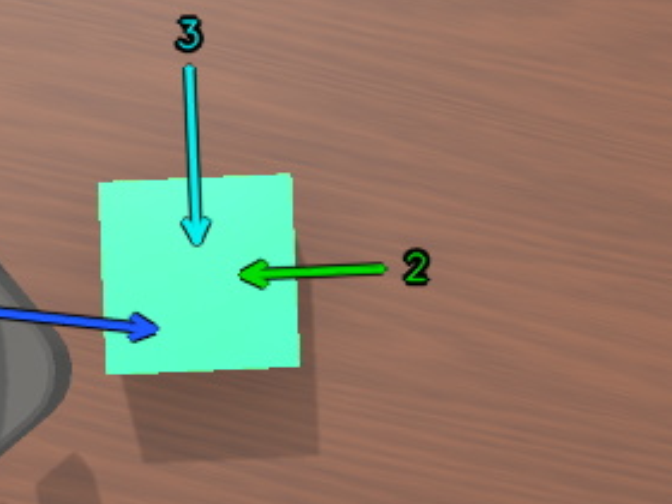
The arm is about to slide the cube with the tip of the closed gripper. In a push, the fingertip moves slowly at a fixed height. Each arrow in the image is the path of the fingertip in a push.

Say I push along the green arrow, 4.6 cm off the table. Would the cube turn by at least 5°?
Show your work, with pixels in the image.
The push goes from [381, 268] to [244, 274].
In the image, it goes mostly left.
The center of mass is at [199, 279].
The push's line passes through the center of mass.
Pushing left, through the center of mass, slides it with almost no turn.
Answer: No
